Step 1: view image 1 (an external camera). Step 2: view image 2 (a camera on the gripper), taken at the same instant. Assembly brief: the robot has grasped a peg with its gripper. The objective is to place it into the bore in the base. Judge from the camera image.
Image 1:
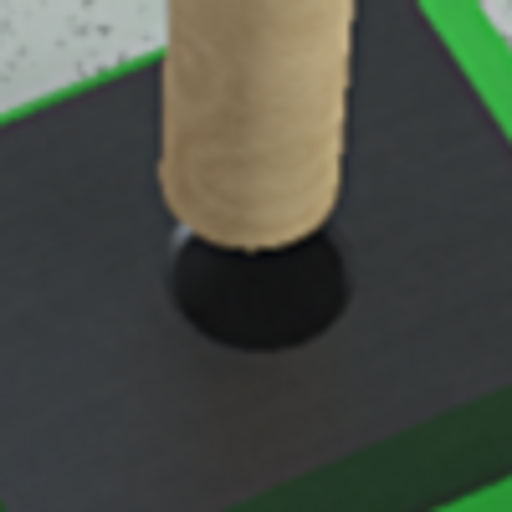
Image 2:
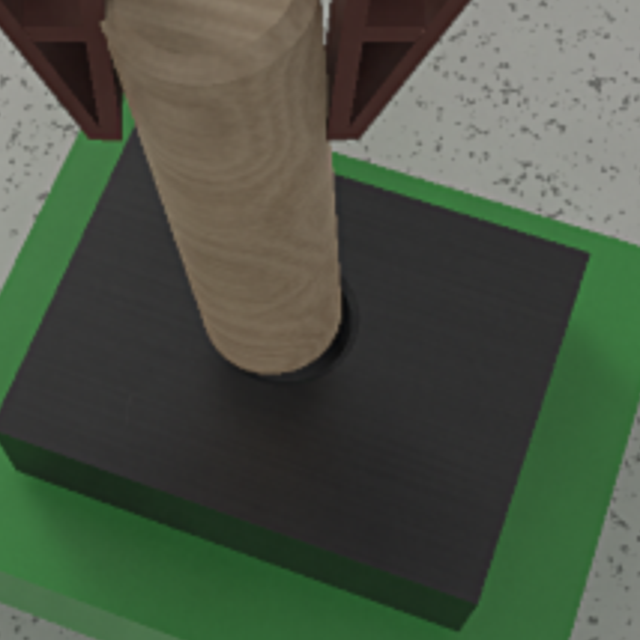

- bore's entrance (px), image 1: (259, 272)
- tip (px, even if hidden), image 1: (248, 190)
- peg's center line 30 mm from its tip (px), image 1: (257, 21)
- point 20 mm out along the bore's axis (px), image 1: (264, 176)
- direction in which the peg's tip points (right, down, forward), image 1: [-0.01, 0.46, 0.89]
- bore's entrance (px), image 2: (286, 317)
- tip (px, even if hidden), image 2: (273, 313)
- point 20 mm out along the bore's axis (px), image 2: (286, 265)
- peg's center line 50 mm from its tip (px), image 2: (244, 171)
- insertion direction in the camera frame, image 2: [0.04, 0.36, 0.93]
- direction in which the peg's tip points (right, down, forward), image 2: [0.11, 0.30, 0.95]
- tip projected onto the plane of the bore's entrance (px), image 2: (273, 340)
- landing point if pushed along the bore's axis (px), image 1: (246, 243)
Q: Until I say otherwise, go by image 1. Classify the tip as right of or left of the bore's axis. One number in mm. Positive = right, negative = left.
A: -2
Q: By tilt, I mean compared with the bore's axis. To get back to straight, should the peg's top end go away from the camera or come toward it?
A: Toward
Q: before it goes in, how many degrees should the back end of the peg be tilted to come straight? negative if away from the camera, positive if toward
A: +5°
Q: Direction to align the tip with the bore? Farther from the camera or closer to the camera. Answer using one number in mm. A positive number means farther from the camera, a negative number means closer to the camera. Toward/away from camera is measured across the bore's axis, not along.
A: -4
